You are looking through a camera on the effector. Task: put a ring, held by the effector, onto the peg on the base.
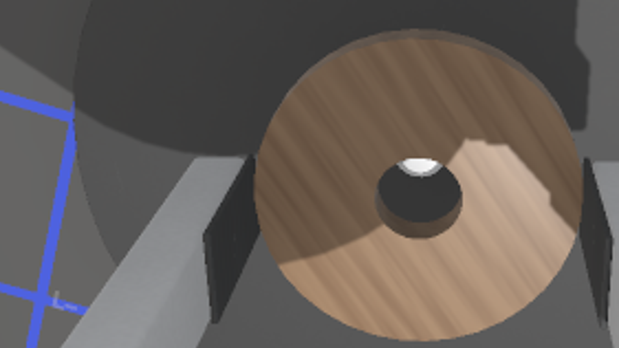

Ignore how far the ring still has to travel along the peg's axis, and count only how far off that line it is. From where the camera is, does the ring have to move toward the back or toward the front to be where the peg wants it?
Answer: front

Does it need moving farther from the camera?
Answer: No.

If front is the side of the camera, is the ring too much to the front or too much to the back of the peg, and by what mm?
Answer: Too much to the back, 3.1 mm.
